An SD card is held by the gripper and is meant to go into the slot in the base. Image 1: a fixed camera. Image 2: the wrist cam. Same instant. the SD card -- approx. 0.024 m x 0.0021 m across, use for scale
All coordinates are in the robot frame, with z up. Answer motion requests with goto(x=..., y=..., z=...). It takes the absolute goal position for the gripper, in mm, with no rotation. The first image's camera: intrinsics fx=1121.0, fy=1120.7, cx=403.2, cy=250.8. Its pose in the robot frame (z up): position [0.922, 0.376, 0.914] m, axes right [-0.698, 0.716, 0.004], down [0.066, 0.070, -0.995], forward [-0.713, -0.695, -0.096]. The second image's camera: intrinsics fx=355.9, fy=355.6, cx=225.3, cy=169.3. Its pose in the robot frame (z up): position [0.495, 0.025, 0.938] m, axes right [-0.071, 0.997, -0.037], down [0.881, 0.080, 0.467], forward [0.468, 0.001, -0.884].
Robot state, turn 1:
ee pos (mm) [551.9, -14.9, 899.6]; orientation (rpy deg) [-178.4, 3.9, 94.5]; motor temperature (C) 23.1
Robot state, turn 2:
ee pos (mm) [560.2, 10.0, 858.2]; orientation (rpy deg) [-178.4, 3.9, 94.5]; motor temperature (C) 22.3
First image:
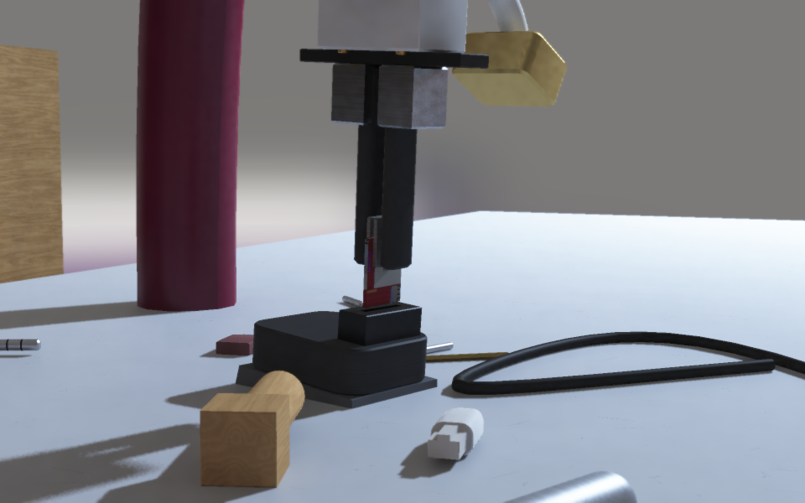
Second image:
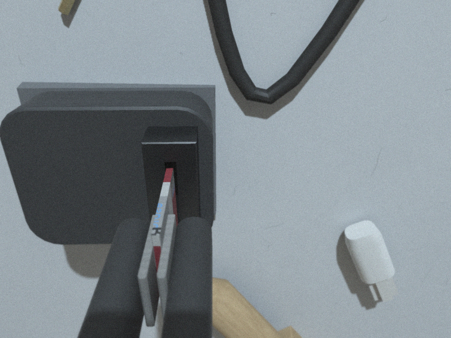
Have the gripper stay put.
goto(x=560.2, y=10.0, z=858.2)
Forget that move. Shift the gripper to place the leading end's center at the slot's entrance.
goto(x=560.1, y=9.7, z=856.3)
